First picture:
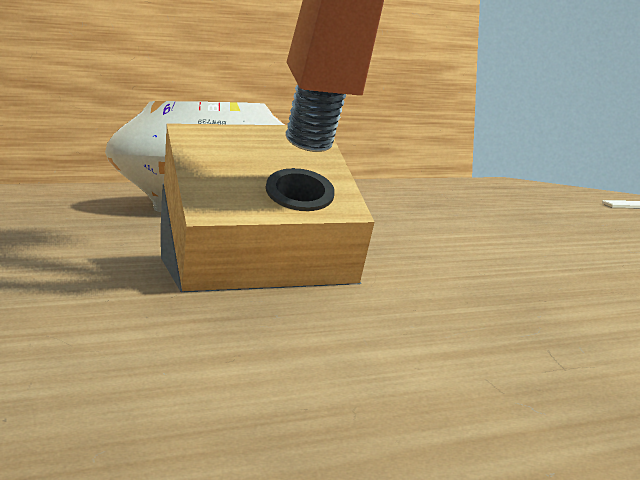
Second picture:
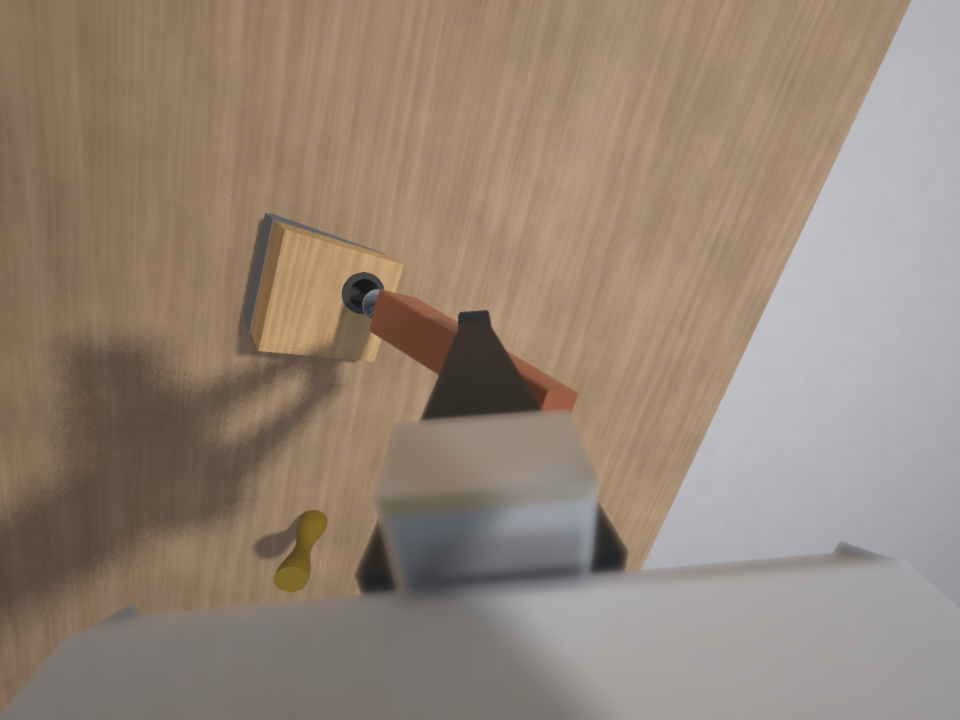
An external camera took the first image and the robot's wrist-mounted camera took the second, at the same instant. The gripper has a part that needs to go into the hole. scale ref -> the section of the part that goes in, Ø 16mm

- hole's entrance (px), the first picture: [300, 187]
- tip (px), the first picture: [308, 140]
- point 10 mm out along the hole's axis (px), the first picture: [304, 161]
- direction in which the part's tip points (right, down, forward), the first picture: [-0.23, 0.81, 0.54]
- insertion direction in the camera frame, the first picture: [-0.16, 0.79, 0.60]
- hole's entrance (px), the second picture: [364, 294]
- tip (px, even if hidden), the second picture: [376, 304]
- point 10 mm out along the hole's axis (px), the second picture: [371, 299]
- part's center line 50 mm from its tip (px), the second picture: [422, 331]
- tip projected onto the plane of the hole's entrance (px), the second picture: [364, 293]
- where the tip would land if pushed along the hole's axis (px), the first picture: [301, 186]
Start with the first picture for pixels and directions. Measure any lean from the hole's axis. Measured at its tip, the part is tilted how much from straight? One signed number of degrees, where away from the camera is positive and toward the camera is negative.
-3°
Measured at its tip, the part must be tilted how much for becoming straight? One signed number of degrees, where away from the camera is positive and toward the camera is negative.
+3°
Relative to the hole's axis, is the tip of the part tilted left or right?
left
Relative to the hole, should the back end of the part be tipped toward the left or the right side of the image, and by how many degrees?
Toward the left side, 4 degrees
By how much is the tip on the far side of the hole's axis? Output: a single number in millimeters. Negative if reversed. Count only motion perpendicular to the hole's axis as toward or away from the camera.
+0.2
